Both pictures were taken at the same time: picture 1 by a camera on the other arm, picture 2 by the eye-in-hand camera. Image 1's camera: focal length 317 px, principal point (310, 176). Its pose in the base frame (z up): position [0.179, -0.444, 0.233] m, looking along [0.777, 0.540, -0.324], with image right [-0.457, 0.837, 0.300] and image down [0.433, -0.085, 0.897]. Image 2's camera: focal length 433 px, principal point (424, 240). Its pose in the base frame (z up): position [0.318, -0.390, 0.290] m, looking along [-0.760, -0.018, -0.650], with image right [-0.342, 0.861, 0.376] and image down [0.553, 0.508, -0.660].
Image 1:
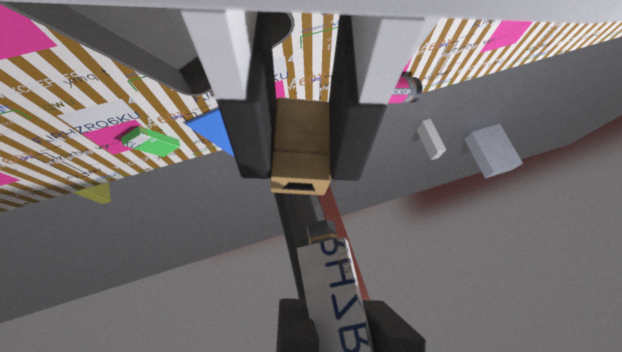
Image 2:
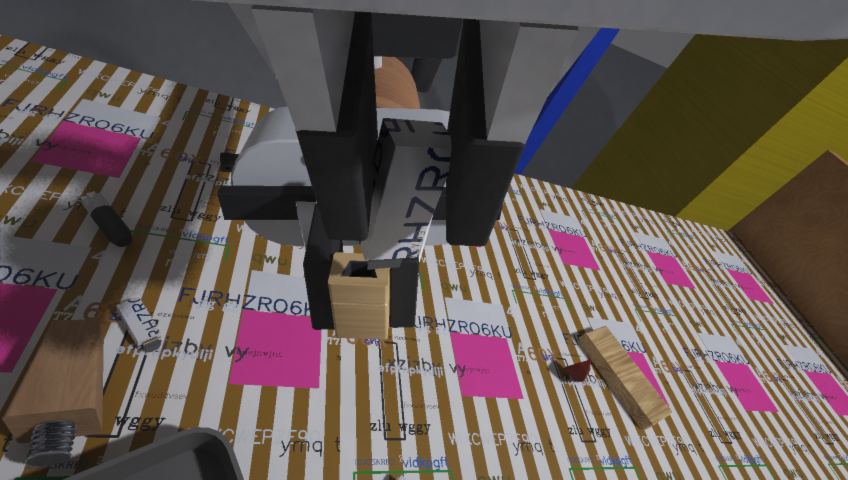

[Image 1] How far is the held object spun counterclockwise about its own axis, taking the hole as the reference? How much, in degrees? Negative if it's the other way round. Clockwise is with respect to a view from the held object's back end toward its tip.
20

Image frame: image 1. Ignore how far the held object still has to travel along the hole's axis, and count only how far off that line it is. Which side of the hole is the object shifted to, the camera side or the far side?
The far side, 5.3 mm.

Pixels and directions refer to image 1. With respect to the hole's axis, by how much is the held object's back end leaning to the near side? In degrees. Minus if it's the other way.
-1
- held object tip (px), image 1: (318, 223)
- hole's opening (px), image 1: (299, 186)
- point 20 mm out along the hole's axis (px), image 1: (296, 266)
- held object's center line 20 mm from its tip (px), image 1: (335, 303)
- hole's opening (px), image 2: (360, 268)
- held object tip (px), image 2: (380, 261)
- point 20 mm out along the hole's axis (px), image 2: (356, 207)
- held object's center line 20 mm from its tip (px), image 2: (401, 195)
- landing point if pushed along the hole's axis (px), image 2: (381, 284)
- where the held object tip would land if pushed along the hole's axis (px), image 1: (318, 194)

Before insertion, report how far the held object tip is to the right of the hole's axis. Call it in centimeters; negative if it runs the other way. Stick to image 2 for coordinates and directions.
0.51

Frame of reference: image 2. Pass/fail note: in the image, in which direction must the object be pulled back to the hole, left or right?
Left
